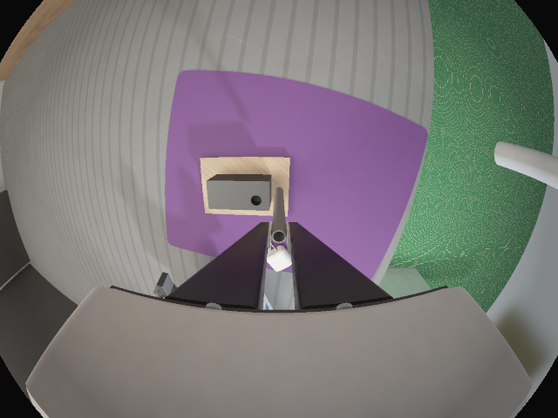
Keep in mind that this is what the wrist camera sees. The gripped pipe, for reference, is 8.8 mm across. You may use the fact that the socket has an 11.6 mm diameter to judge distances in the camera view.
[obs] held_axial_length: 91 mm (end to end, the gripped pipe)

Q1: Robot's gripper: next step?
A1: Shift the gripped pipe 20.1 mm left and 18.8 mm away from the camera. Then guide it straight in.
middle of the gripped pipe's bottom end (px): [278, 191]
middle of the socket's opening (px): [256, 200]
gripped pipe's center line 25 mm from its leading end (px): [278, 199]
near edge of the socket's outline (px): [257, 195]
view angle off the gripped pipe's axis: 16°
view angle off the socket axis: 21°
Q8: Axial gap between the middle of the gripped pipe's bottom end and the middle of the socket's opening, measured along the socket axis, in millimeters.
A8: Unclear from this far: roughly 0 to 11 mm. A closer look would help.
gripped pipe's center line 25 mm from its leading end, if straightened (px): [278, 199]
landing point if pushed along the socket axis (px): [279, 189]
